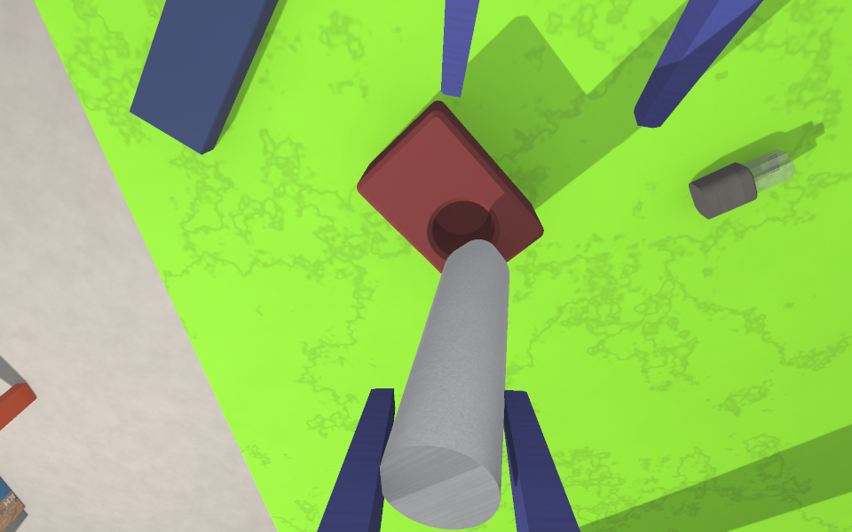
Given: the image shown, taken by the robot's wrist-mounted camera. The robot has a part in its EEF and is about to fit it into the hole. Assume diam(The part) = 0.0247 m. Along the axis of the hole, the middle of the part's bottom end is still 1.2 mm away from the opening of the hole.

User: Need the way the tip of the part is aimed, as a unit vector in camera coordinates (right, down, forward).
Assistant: [0.19, -0.45, 0.87]

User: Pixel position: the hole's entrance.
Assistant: (463, 232)

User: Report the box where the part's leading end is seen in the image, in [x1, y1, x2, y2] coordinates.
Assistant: [460, 239, 498, 273]

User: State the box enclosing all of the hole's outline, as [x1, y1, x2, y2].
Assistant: [432, 202, 494, 259]

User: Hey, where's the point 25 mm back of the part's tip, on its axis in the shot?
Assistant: (473, 287)

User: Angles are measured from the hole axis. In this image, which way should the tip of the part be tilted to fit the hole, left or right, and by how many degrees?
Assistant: Left, 8 degrees

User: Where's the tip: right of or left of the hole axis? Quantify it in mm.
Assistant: 5 mm right

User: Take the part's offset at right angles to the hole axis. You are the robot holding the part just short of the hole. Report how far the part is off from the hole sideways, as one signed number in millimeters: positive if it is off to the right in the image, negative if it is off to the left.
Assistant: +5 mm

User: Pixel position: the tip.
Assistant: (479, 256)

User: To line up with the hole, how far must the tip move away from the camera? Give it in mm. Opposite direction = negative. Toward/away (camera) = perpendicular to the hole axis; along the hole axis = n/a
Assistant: -11

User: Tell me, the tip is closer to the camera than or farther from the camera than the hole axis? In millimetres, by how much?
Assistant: 11 mm farther

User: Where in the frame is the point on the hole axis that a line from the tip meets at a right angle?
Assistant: (463, 233)

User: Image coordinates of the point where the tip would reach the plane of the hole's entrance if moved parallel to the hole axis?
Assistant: (479, 255)

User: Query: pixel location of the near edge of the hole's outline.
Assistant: (459, 202)
